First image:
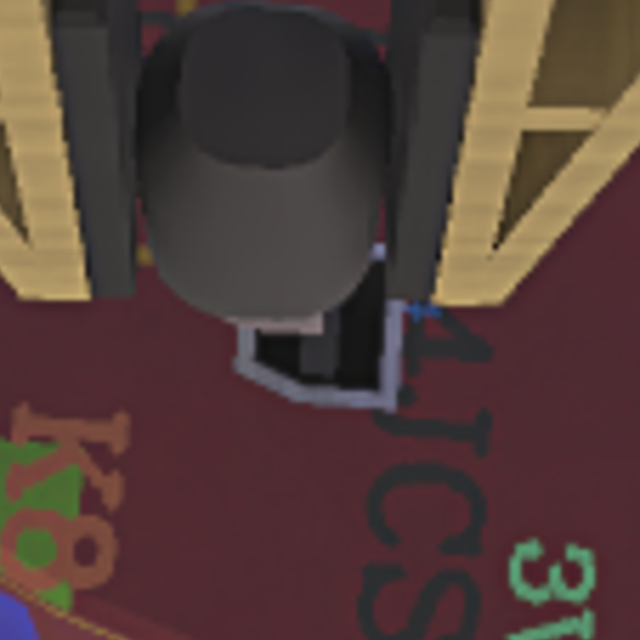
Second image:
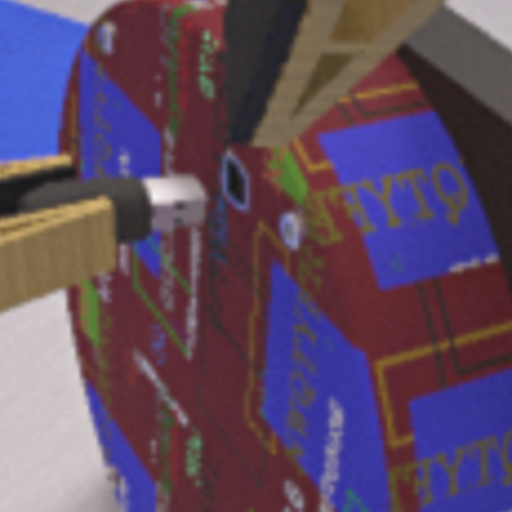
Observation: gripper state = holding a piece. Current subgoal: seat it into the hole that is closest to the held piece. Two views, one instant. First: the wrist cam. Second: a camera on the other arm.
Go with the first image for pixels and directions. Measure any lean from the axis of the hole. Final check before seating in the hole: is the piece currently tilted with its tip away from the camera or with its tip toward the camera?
It is tilted with its tip 6.6° away from the camera.
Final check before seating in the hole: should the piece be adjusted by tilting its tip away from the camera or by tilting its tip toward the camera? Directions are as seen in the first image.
It should be adjusted by tilting its tip 6.6° toward the camera.
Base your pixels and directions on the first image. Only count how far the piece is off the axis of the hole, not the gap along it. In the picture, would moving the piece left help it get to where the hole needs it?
No
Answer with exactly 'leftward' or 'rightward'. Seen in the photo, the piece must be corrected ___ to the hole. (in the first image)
rightward
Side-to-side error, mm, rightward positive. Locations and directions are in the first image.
-3.6 mm
